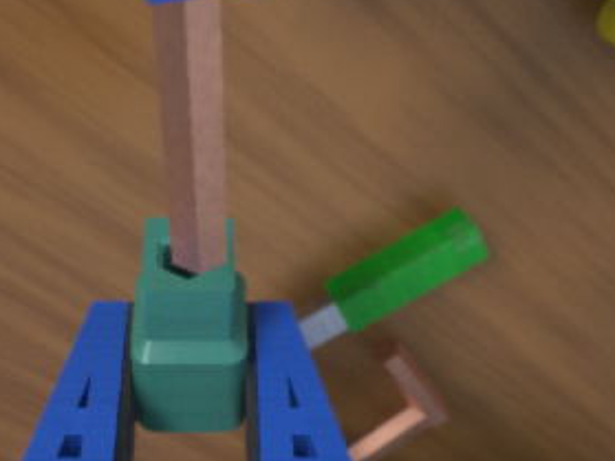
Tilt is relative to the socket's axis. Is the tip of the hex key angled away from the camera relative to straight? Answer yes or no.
yes
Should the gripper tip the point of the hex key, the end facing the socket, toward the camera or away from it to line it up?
Toward the camera
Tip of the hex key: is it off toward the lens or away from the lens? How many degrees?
Away from the lens, 2°
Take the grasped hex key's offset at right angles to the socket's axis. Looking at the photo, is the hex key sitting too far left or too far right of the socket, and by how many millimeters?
Too far right, 1.1 mm
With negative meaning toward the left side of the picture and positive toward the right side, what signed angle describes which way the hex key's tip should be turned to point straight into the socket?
-2°
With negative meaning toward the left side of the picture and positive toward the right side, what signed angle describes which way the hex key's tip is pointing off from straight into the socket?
+2°
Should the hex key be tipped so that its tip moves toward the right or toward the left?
Its tip should move toward the left.
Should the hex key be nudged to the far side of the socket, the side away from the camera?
Yes
